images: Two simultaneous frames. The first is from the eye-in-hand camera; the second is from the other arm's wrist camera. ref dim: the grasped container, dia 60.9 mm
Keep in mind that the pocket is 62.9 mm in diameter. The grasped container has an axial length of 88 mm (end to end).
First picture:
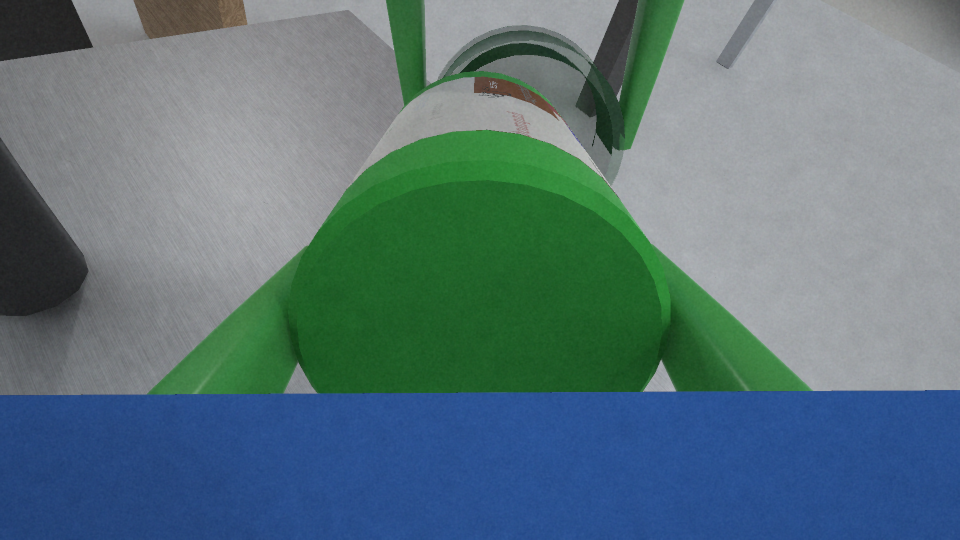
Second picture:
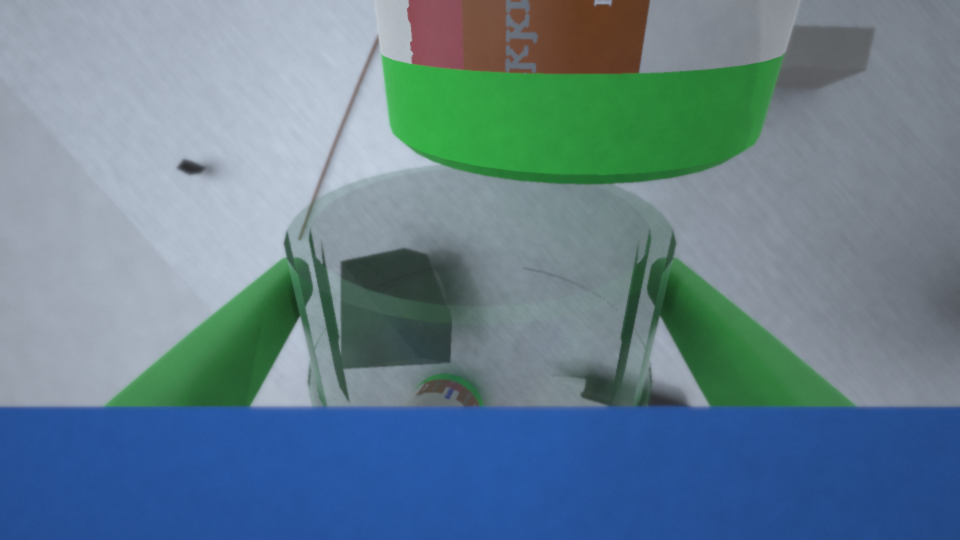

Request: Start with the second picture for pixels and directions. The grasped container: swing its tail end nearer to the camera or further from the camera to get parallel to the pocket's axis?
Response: further
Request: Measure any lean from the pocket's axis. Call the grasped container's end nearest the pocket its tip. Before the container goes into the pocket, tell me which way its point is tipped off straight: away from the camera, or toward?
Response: Away
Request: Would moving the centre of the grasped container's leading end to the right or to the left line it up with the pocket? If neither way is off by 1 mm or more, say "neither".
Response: left
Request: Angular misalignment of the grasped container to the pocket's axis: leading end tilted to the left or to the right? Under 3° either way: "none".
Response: none
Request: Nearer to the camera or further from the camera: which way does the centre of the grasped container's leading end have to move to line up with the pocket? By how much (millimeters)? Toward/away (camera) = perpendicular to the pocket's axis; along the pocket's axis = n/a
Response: nearer, 2.9 mm
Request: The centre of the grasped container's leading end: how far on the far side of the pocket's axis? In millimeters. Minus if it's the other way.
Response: +2.9
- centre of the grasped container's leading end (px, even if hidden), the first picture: (478, 171)
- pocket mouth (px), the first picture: (522, 152)
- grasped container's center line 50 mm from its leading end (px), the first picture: (479, 242)
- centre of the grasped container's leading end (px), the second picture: (563, 126)
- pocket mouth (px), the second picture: (480, 215)
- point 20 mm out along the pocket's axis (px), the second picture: (480, 107)
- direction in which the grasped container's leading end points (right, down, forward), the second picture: [0.02, 0.85, 0.52]
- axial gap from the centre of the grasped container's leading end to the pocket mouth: 16.5 mm
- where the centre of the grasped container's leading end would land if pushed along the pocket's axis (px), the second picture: (556, 212)
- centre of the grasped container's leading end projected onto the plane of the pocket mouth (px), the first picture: (479, 154)
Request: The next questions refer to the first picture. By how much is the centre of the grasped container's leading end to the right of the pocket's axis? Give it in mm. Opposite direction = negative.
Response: -15.0
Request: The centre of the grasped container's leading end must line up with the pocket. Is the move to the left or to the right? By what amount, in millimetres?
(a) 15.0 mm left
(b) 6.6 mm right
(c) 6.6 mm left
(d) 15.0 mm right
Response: d
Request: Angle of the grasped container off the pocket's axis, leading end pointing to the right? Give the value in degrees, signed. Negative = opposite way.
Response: -1
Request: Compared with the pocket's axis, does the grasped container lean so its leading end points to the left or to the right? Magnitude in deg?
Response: left, 1°
